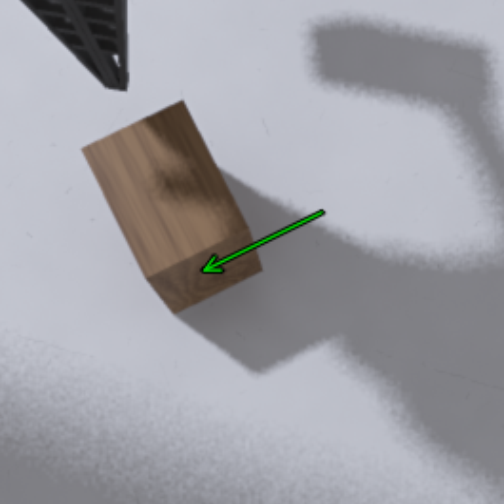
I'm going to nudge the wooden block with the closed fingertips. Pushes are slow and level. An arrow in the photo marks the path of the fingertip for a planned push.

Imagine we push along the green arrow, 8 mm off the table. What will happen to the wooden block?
It slides, and turns clockwise by about 45° (seen from above).
